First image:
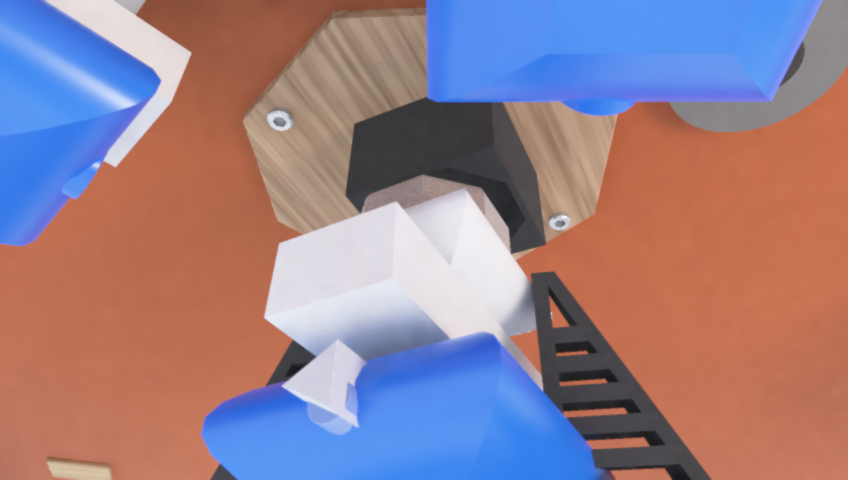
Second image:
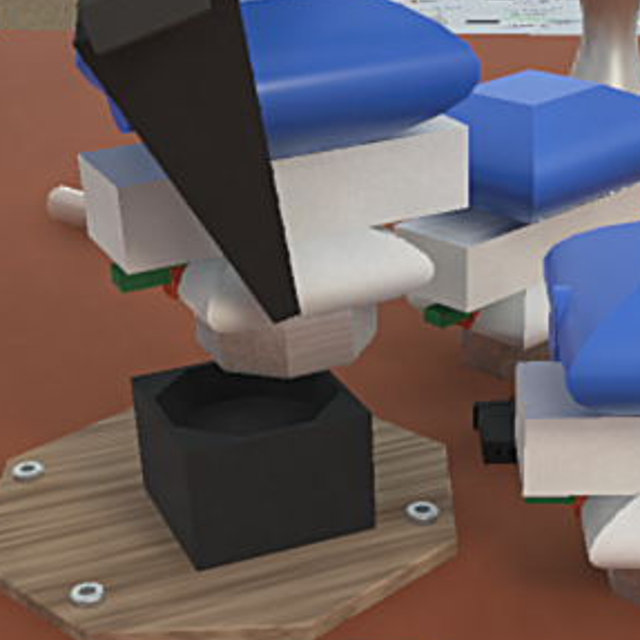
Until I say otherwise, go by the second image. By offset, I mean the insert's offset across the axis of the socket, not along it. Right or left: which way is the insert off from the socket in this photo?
It's off to the right.
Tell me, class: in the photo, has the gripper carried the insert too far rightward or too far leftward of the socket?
It has carried it too far rightward.
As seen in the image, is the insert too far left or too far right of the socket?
Too far right
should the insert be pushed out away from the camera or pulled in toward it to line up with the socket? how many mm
pulled in toward the camera, 3.3 mm
